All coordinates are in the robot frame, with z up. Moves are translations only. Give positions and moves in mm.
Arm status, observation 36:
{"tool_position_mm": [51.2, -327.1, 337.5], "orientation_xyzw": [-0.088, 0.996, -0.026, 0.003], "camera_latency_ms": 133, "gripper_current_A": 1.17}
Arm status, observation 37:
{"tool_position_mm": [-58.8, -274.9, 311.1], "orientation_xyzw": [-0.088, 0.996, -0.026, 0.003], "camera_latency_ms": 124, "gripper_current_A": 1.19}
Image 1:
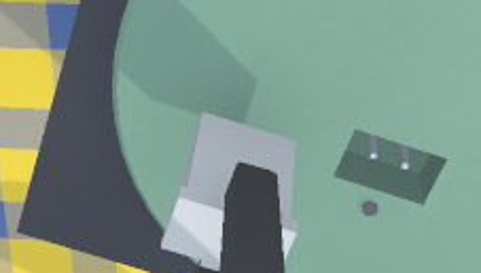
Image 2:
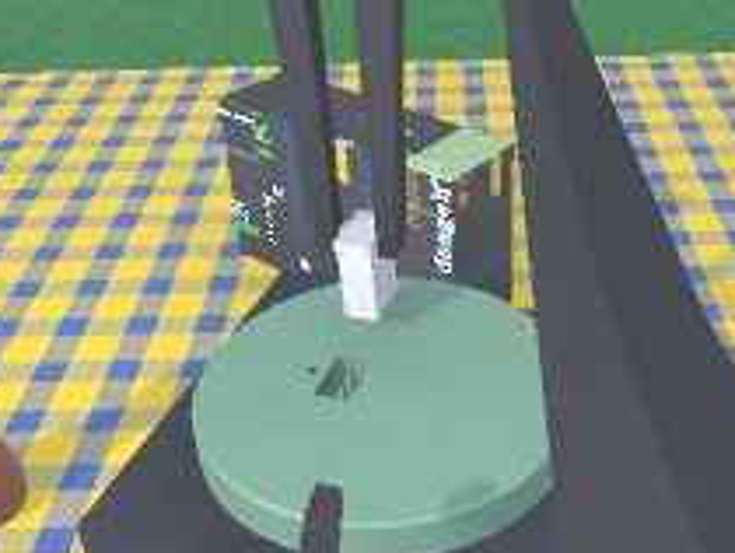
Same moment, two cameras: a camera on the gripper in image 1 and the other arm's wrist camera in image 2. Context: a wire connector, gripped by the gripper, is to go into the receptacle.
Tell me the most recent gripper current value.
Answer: 1.19 A

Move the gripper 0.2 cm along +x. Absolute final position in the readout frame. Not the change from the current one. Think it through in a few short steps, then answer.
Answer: Now at [-58.8, -274.9, 311.1]
Move by [2.0, 0.0, 0.0]
x: -58.8 + 2.0 = -56.8
y: -274.9 + 0.0 = -274.9
z: 311.1 + 0.0 = 311.1
Answer: [-56.8, -274.9, 311.1]
